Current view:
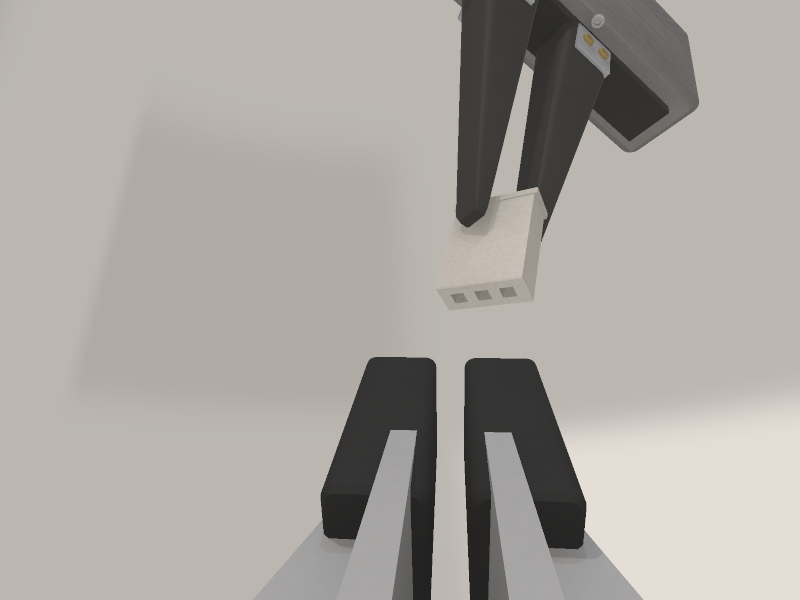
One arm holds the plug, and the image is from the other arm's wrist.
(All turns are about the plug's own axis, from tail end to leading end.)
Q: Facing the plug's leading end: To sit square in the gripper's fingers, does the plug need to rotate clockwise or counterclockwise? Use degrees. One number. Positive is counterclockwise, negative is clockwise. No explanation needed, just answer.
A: 28
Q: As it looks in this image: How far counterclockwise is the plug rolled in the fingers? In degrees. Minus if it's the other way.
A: -28
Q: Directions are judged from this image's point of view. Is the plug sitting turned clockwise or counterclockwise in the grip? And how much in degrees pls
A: 28 deg clockwise
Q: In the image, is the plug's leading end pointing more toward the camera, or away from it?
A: Toward
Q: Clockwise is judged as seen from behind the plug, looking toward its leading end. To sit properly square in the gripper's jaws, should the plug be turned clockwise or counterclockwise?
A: Clockwise
